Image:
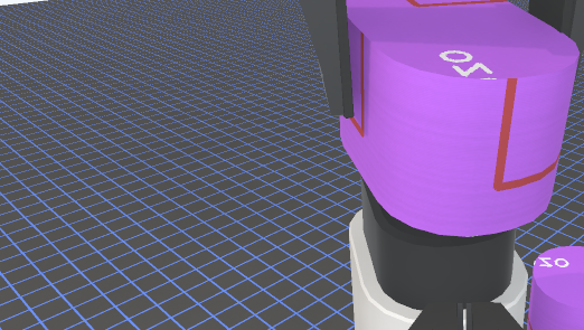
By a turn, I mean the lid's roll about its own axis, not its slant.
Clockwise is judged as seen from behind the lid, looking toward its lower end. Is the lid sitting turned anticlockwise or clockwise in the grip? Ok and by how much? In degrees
10° anticlockwise
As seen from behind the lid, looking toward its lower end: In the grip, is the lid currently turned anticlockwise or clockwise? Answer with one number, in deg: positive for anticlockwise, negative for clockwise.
10
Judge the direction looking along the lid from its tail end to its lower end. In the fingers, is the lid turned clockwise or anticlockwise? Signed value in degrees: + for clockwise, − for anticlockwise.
-10
